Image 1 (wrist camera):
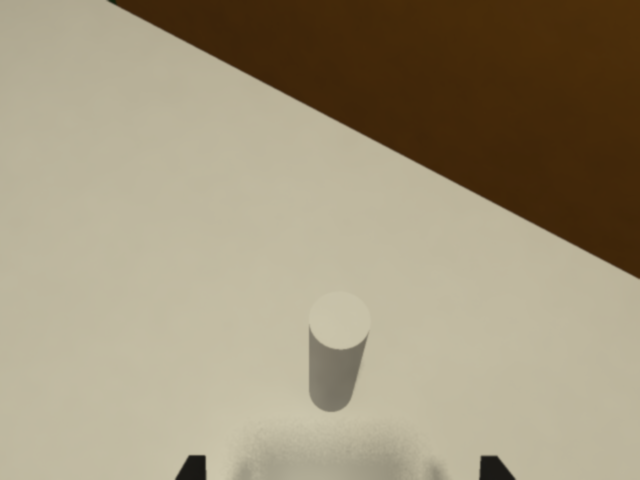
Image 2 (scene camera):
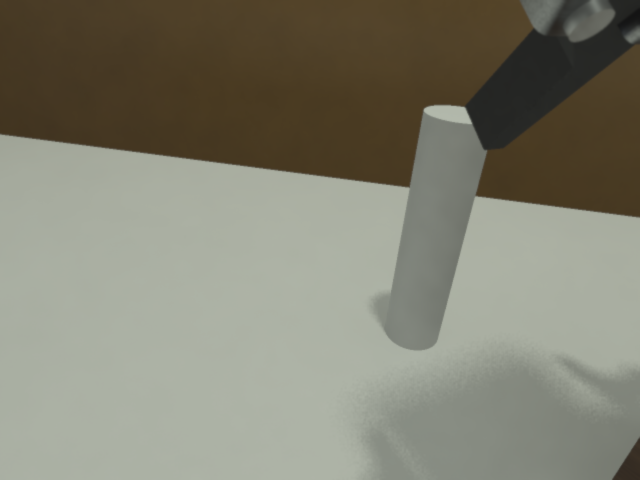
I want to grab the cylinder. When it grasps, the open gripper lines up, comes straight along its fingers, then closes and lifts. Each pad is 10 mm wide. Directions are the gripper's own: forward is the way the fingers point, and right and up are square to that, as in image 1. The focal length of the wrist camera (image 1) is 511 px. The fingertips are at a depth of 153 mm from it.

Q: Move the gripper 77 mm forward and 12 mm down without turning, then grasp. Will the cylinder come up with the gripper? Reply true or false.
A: false

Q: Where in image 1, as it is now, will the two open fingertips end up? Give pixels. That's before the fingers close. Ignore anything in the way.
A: [242, 394] and [424, 394]

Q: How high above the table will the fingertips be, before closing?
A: 44 mm
